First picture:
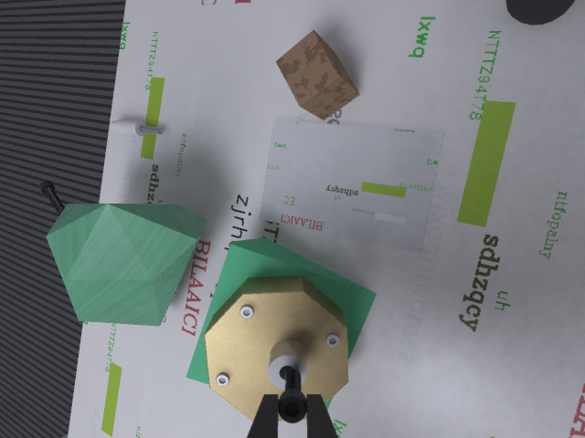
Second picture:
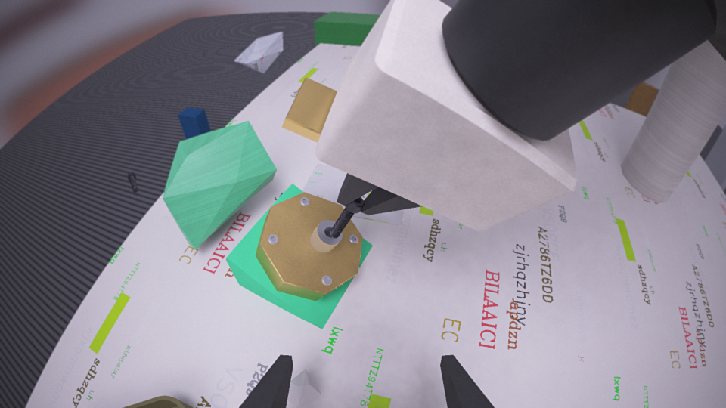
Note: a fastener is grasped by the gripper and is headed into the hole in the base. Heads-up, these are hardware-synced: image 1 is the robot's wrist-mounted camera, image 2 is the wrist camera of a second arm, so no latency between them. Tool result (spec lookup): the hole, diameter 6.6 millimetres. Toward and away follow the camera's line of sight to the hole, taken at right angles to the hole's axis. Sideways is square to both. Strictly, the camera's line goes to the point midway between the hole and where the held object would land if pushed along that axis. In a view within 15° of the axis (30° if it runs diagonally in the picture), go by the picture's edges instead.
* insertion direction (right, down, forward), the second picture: [-0.44, 0.44, 0.78]
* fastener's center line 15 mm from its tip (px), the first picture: [293, 391]
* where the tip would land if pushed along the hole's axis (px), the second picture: [333, 234]
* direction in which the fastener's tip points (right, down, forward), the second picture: [-0.46, 0.63, 0.63]
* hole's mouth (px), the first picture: [287, 372]
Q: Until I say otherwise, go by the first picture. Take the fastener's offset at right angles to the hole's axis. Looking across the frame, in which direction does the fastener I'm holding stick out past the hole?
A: To the right.
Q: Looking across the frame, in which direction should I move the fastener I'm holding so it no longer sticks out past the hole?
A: To the left.
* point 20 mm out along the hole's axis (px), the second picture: [343, 217]
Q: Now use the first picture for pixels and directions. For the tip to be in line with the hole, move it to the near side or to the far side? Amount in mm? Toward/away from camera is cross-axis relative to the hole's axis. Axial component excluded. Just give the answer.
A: 1 mm to the near side
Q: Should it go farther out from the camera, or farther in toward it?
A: Farther in toward the camera, 1 mm.
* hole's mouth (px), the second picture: [330, 232]
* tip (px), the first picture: [293, 376]
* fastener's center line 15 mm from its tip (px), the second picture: [344, 218]
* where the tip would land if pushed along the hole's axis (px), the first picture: [293, 374]
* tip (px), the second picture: [334, 234]
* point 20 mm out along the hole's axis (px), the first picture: [286, 406]
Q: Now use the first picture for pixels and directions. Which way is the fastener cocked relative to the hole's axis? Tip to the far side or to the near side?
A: far side
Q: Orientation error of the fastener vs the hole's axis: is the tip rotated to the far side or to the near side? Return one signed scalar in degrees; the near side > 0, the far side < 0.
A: -14
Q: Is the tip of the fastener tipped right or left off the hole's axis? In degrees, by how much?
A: 1° right
